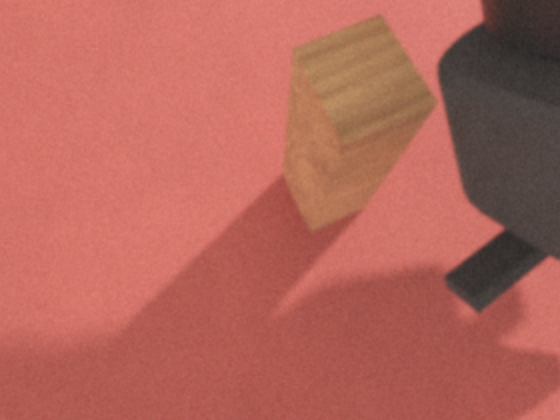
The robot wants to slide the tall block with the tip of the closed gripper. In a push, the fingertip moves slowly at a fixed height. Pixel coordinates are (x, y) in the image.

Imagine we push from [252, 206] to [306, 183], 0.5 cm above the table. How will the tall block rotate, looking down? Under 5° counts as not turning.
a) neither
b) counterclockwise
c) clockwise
c
